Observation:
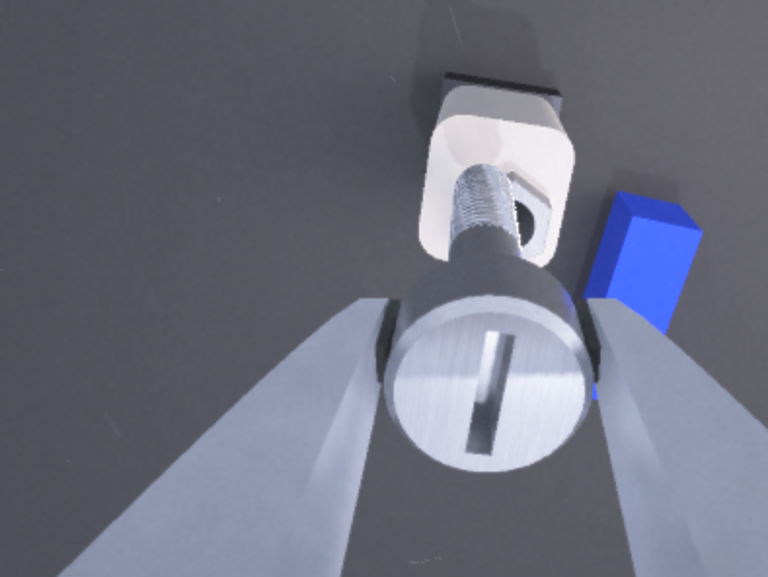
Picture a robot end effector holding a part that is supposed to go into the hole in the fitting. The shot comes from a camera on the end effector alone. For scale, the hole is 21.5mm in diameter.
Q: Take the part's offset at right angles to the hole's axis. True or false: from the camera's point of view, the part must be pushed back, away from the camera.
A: True
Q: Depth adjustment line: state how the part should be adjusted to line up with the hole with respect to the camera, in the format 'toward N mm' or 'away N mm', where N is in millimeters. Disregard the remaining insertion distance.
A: away 18.7 mm
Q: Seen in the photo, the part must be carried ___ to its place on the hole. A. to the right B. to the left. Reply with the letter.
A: A
